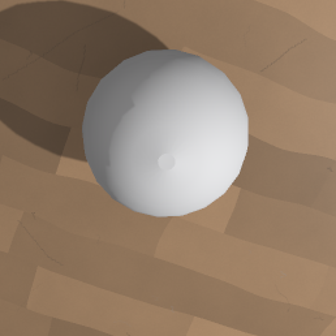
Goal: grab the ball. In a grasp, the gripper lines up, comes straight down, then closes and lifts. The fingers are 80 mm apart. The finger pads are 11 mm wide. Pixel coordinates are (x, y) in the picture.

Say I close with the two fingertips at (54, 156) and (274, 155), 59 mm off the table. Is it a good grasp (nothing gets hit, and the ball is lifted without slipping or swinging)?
No.
